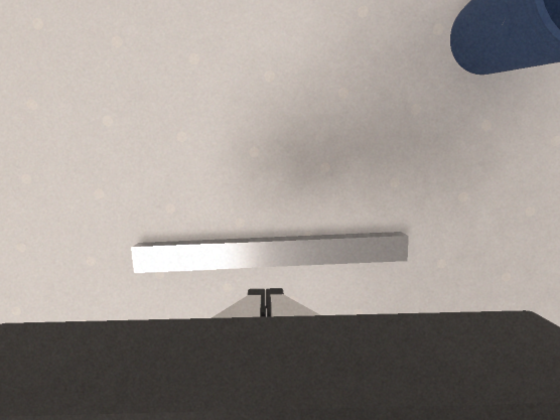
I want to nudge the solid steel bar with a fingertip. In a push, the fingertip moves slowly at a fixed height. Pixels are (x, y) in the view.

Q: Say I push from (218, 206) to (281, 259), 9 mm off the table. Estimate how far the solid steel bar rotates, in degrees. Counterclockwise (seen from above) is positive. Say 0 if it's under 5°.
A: 0
